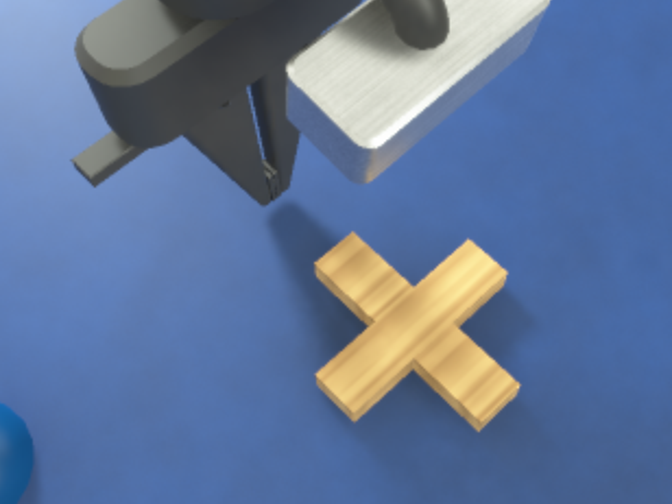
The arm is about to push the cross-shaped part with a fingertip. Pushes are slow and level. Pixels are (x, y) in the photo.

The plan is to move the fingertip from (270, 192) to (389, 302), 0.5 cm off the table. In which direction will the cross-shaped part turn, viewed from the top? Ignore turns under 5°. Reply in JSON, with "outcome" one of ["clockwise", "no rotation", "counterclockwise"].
{"outcome": "no rotation"}
